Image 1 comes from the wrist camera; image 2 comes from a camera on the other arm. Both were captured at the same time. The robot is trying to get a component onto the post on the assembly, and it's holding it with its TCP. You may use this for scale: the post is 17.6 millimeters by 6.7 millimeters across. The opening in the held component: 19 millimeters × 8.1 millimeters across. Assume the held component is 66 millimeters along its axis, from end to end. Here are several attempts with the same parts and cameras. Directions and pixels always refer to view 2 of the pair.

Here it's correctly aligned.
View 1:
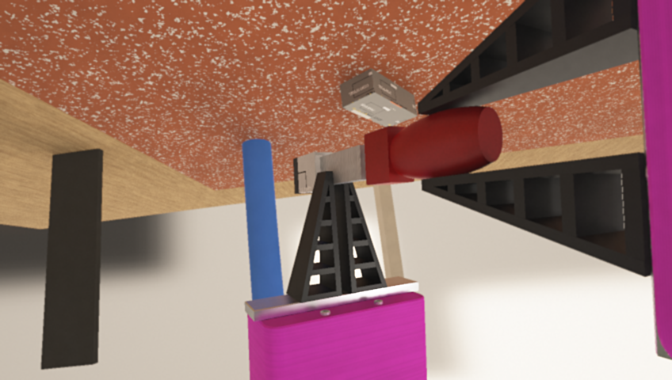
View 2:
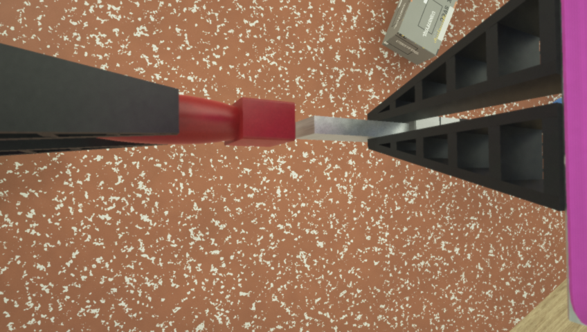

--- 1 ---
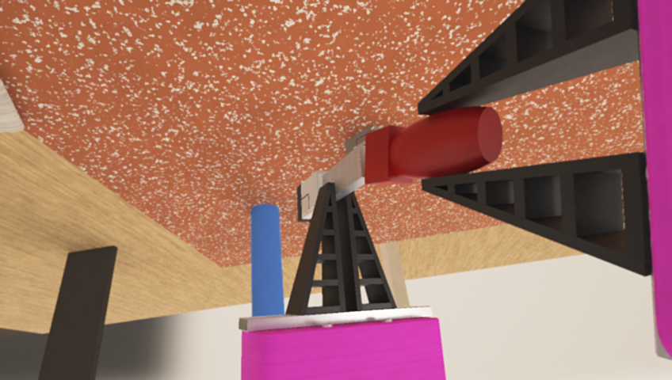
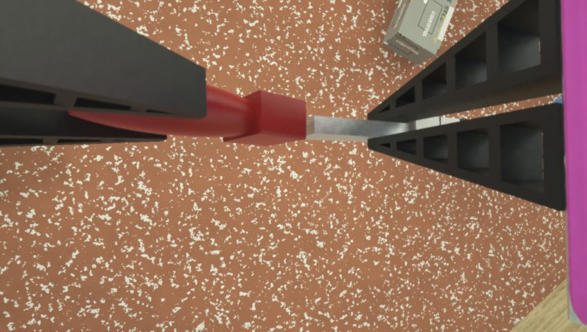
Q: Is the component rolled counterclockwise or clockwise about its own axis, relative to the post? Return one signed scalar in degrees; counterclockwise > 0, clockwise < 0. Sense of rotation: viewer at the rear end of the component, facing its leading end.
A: 2
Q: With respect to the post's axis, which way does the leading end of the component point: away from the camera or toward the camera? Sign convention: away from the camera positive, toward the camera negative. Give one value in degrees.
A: 14
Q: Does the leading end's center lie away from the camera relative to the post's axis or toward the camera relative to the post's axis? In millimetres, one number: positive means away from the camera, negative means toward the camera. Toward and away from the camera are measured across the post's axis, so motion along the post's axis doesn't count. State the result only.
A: -2.9
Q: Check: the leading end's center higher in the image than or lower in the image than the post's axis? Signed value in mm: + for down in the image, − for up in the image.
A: -0.5
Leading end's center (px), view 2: (284, 125)
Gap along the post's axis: 9.5 mm

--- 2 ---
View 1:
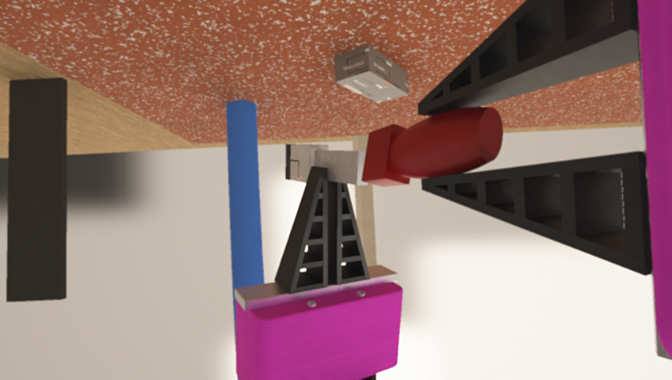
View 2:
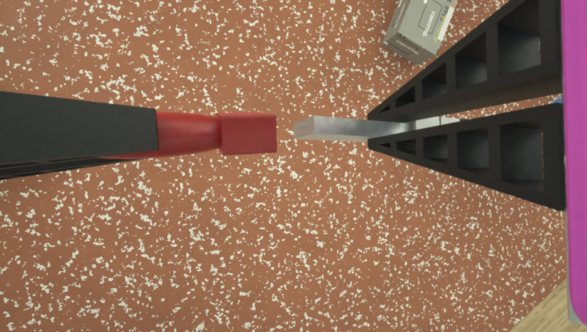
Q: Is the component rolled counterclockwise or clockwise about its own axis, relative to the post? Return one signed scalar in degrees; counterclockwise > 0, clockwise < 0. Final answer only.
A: -14
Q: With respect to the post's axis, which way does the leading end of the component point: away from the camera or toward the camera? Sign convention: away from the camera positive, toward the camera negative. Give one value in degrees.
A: -8
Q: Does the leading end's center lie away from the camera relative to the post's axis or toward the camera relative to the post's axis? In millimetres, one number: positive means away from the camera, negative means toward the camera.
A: 4.4
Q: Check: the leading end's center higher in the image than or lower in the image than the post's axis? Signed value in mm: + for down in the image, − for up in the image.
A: 2.0
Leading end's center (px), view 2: (268, 130)
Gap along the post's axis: 12.8 mm

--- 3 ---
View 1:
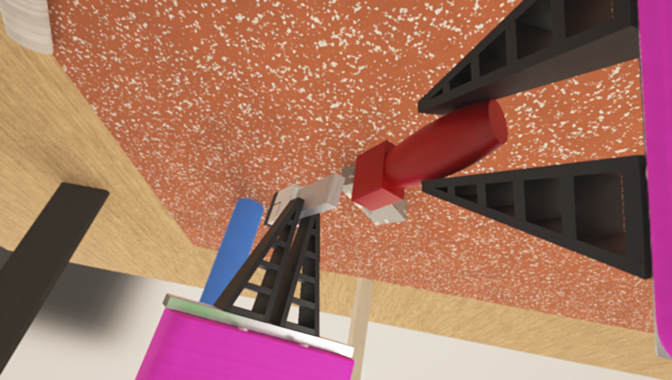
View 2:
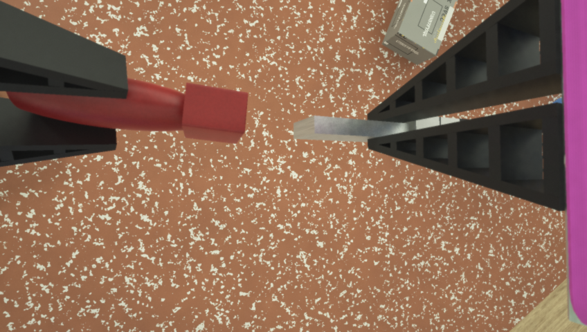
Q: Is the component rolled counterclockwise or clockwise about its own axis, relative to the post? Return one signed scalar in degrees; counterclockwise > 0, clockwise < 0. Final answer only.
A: 2
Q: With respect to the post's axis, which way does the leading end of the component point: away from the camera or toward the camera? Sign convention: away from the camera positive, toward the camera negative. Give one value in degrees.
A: -11
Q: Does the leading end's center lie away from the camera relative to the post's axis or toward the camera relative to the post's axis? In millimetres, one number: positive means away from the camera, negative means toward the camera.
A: -1.3
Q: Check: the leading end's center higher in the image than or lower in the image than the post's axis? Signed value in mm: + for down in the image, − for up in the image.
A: -1.2
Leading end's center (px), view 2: (241, 120)
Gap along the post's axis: 25.6 mm

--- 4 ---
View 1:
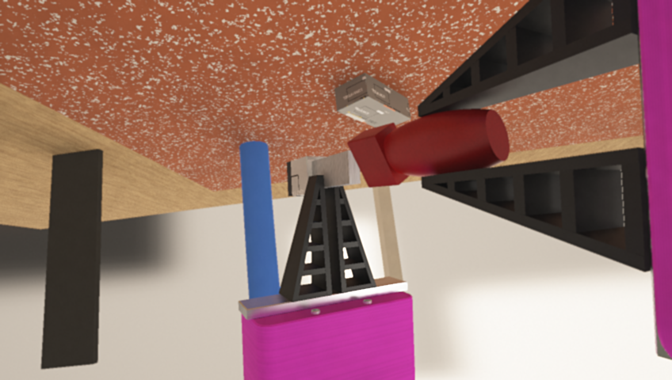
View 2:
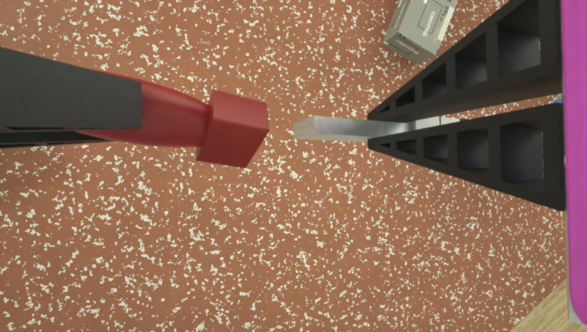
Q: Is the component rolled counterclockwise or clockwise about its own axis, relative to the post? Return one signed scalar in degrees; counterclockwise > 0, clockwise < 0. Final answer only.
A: 30
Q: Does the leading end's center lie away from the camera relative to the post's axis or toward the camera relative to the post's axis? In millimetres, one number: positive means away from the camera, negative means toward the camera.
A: 1.0
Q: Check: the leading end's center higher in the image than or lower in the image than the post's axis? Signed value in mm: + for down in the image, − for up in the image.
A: 4.5
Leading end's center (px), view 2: (255, 137)
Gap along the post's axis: 19.4 mm

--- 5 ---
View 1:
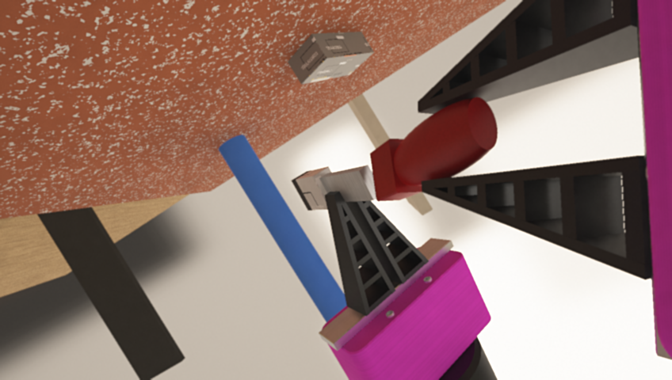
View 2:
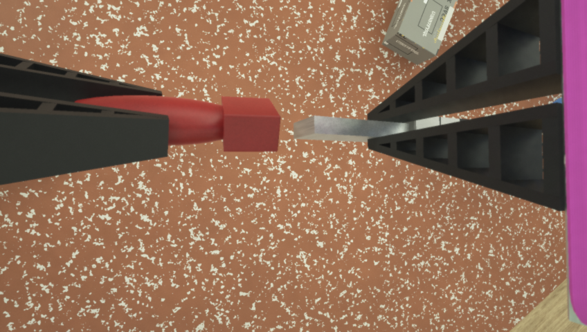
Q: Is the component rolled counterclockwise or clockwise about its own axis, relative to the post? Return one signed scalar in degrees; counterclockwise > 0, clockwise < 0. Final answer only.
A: -28
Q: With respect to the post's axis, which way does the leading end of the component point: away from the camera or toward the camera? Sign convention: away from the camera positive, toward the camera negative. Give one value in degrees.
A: -12
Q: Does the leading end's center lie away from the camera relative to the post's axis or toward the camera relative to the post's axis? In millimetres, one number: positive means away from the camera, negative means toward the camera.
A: 1.8
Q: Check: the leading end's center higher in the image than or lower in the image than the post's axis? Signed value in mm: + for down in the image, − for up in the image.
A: -0.9
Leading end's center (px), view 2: (273, 123)
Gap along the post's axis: 12.2 mm
